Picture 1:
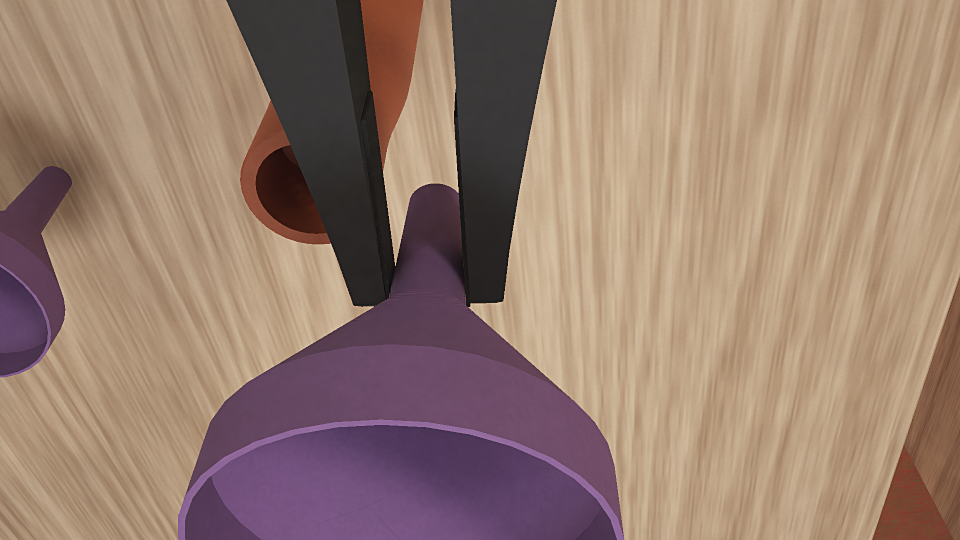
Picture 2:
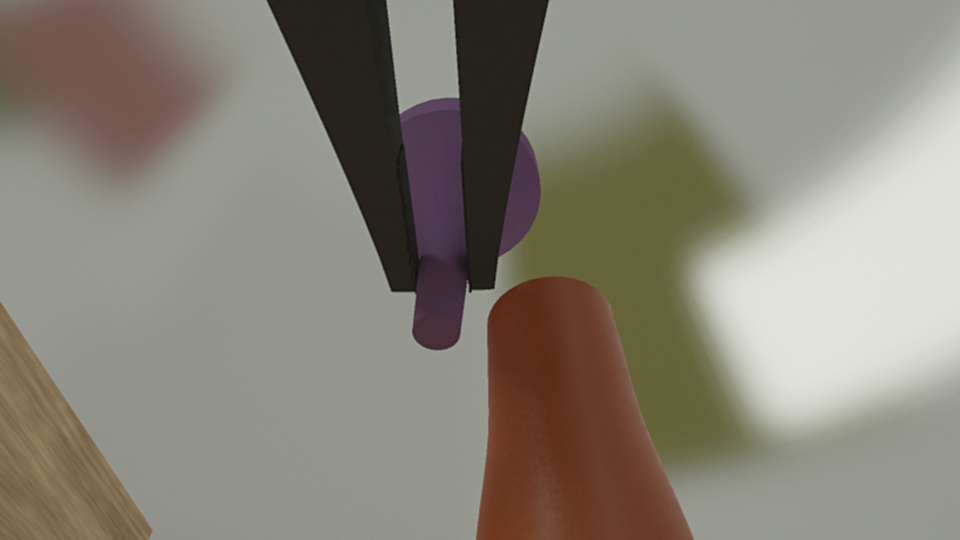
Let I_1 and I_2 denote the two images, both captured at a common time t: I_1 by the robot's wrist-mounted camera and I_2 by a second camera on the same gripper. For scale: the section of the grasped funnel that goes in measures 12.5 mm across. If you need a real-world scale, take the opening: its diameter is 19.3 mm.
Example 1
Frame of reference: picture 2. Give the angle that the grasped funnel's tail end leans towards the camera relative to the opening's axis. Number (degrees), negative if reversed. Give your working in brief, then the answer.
Tip at (436, 332)
50 mm back along its center line: (450, 212)
If it were straight, that would be at (447, 204)
The difference has a component of 7.4 px further from the camera
At about 3.07 px/mm, that's 7.4 / 3.07 = 2.4 mm
Its tail end leans asin(2.4 / 50) = 3° that way, so its tip points nearer to the camera
=> -3
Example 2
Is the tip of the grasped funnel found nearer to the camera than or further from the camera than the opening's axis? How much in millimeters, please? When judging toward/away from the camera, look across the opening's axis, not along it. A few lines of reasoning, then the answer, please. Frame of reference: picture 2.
Picture 2: tip at (436, 332), opening at (549, 323)
Picture 1: tip at (436, 206), opening at (309, 190)
Let g be the gap along the axis, d the offset away from picture 2's camera, and s the offset to the right in picture 2
s ≈ -23.0 mm
In picture 2 it looks 1.1 mm out along the axis: 0.7 g - 0.71 d - 0.1 s = 1.1
In picture 1 it looks -4.3 mm out along the axis: 0.56 g + 0.76 d + 0.33 s = -4.3
Solving: g = 1.5 mm, d = 3.2 mm
=> Further, 3.2 mm
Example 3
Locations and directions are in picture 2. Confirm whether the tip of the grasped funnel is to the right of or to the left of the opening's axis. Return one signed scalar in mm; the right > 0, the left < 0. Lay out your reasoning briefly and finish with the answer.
Tip at (436, 332), opening at (549, 323)
Gap along the axis ≈ 1.5 mm
Pushed straight in, it lands at (435, 337)
Its miss has a component of 113.8 px to the left
Scale that way ≈ 4.95 px/mm
Offset = 113.8 / 4.95 = 23.0 mm
=> -23.0
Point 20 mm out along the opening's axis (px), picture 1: (288, 257)
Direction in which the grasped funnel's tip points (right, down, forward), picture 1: [0.01, -0.66, 0.75]
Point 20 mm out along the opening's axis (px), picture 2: (540, 262)
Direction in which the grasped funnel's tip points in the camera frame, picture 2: [-0.02, 0.58, -0.81]
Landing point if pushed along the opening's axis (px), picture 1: (436, 201)
